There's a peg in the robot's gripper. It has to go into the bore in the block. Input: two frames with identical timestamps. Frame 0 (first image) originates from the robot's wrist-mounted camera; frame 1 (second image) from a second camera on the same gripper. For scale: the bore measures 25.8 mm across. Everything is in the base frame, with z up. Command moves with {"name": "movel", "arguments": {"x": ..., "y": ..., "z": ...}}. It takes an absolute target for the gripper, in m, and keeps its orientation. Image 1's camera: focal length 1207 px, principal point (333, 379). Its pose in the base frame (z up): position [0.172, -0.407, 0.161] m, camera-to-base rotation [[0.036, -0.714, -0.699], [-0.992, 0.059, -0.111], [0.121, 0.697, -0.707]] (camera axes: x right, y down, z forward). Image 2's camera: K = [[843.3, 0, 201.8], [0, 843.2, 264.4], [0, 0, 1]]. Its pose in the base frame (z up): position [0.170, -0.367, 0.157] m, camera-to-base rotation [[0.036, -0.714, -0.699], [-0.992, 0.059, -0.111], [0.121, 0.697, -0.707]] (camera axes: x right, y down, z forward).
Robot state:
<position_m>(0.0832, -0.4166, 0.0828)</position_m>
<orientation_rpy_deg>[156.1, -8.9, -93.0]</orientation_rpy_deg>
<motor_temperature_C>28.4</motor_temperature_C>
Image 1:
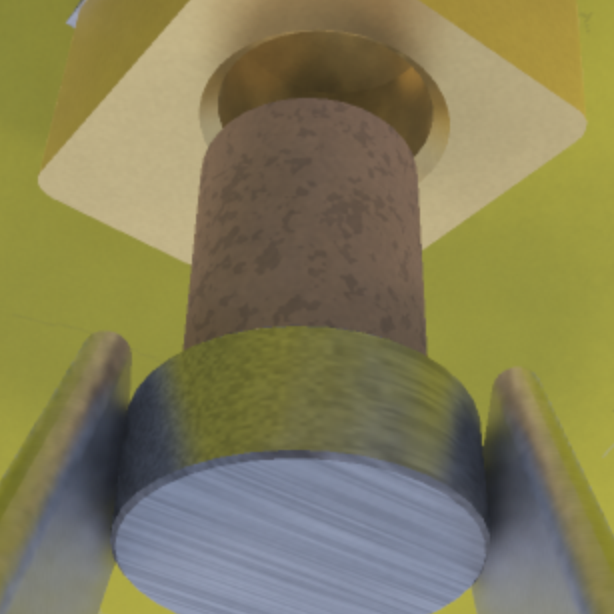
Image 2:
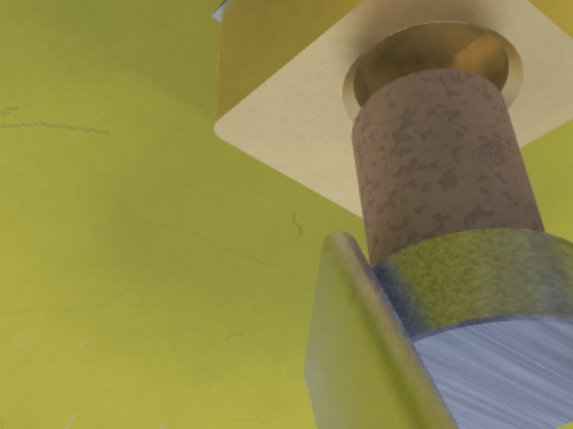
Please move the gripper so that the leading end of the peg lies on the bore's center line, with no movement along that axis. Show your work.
Now at (0.0832, -0.4166, 0.0828)
Move by (0.0002, -0.0012, 0.0002)
x: 0.0832 + 0.0002 = 0.0834
y: -0.4166 - 0.0012 = -0.4178
z: 0.0828 + 0.0002 = 0.0830
Answer: {"name": "movel", "arguments": {"x": 0.0834, "y": -0.4178, "z": 0.0830}}
